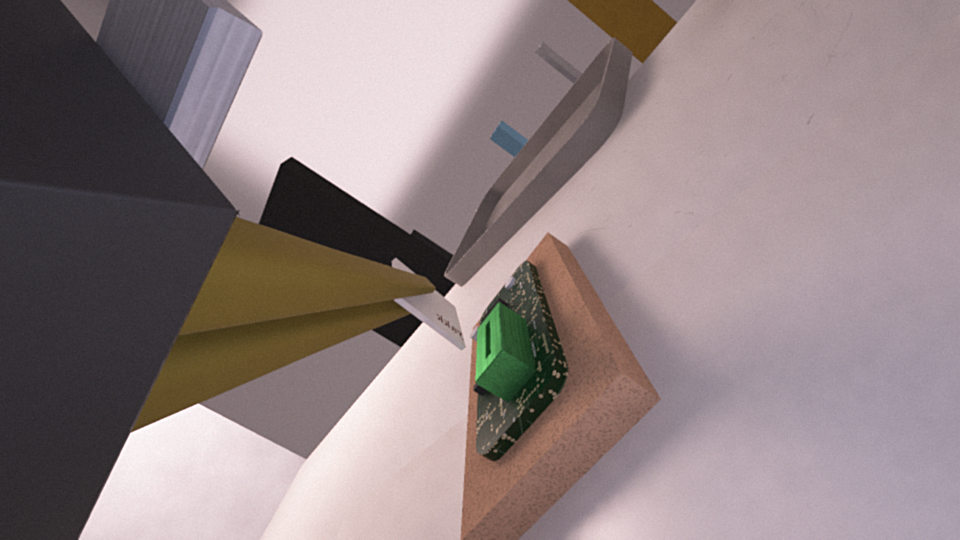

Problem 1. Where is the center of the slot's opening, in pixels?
[487, 338]

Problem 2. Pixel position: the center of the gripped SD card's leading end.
[458, 327]

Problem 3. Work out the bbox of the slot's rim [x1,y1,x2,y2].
[485, 319, 490, 359]

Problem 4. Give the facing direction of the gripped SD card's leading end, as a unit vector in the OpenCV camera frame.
[0.63, 0.59, 0.51]

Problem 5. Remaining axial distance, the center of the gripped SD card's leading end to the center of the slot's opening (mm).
11 mm

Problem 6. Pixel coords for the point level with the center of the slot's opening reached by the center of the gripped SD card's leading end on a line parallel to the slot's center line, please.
[483, 343]

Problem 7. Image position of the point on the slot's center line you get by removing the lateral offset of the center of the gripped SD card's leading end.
[462, 322]

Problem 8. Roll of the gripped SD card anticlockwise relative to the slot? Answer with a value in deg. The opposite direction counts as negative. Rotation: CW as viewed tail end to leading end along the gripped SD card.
0

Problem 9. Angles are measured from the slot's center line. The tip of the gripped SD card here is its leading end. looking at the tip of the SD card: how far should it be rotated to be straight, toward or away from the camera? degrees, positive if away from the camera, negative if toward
-21°

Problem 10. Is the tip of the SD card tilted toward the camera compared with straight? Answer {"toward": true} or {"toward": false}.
{"toward": false}

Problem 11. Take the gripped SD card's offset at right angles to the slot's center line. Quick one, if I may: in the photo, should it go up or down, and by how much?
Up, 2 mm

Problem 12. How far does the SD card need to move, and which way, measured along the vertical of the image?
2 mm toward the top

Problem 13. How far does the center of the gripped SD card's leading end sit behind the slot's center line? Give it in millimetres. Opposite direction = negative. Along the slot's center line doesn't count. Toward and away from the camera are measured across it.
2

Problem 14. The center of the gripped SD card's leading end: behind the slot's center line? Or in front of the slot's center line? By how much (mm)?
Behind, 2 mm
